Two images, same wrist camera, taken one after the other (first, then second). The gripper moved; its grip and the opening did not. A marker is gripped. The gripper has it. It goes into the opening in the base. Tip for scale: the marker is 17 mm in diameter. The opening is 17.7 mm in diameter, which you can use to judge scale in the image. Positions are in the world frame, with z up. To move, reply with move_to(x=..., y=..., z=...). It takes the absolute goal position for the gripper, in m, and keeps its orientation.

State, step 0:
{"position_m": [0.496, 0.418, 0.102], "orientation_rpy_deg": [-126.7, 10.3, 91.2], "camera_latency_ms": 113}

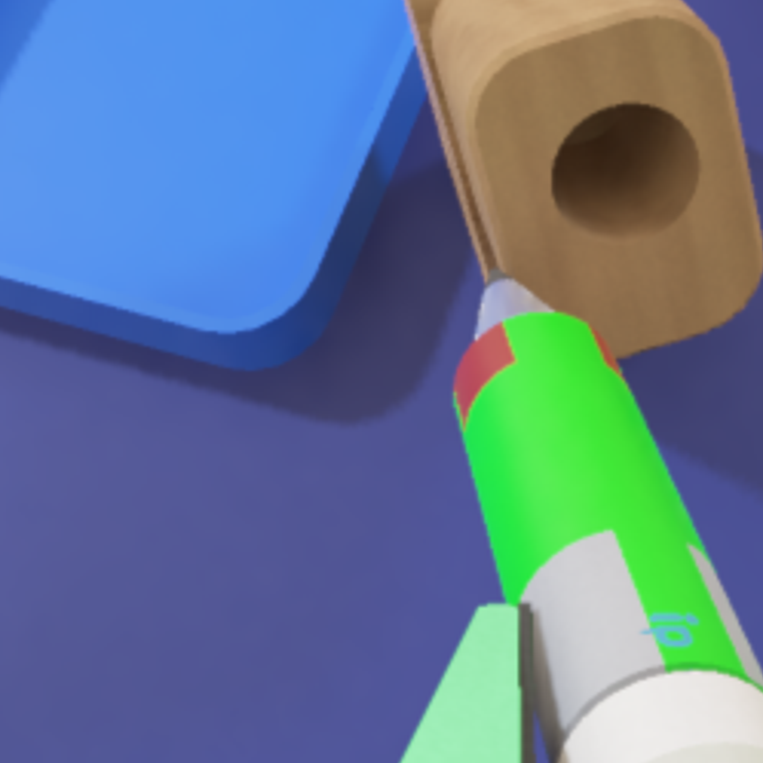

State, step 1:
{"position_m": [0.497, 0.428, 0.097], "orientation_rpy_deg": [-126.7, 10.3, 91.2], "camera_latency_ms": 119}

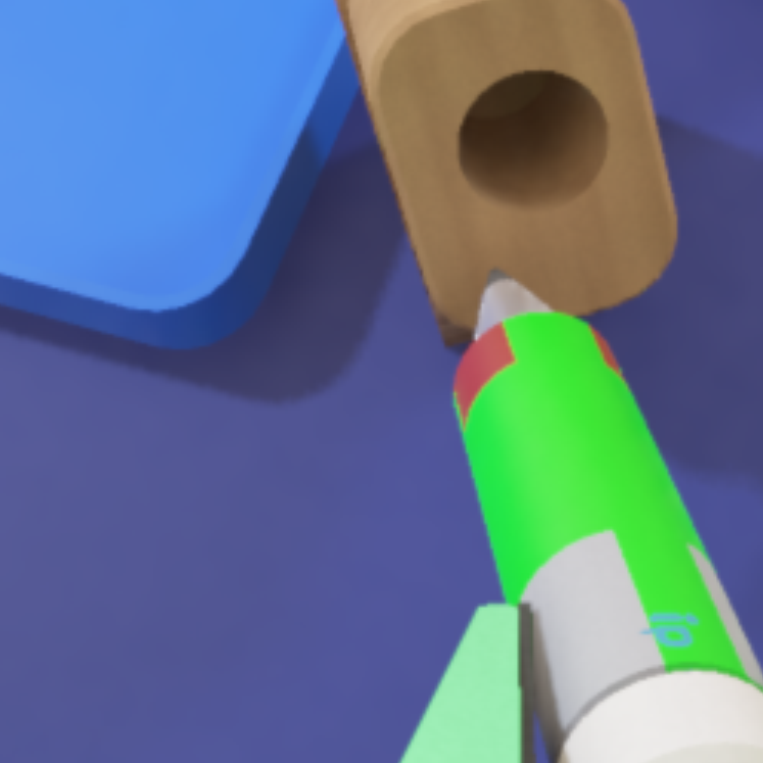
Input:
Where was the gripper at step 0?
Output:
[0.496, 0.418, 0.102]
